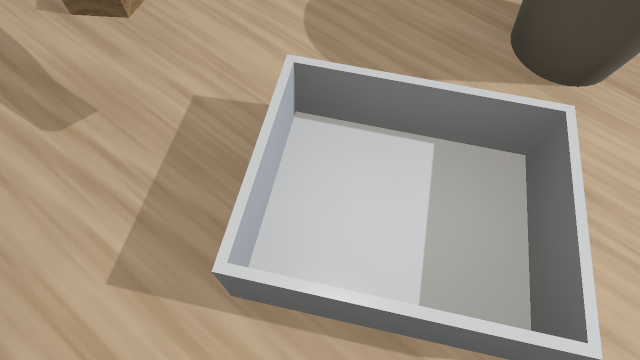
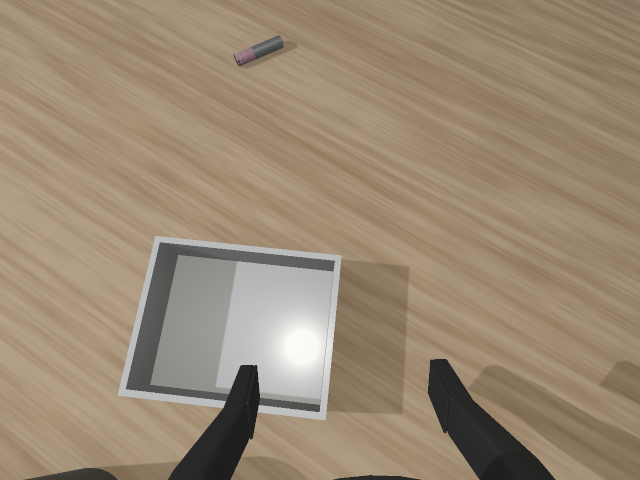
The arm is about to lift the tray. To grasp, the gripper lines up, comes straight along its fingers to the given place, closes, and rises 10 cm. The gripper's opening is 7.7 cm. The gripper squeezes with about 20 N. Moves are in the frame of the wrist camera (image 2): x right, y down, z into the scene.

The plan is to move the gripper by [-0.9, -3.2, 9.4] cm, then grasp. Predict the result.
It's held firmly, and lifts cleanly.

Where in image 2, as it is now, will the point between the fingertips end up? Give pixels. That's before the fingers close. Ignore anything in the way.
[322, 284]

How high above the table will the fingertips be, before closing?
2.1 cm

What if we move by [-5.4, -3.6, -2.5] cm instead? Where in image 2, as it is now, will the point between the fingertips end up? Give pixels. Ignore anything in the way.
[208, 308]

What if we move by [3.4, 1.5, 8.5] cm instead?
[387, 355]
